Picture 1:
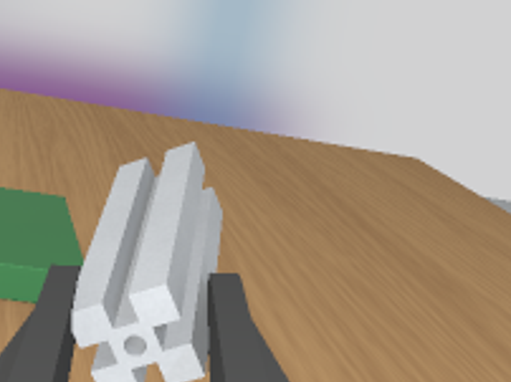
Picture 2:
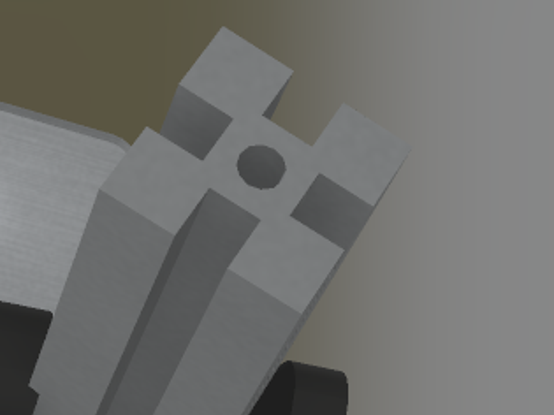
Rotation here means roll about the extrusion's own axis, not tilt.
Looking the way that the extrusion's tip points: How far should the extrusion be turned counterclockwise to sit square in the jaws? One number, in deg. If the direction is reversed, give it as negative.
-24
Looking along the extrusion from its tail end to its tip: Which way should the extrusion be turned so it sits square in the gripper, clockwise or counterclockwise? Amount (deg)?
24 degrees clockwise
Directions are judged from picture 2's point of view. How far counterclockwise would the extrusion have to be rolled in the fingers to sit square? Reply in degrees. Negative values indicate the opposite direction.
24
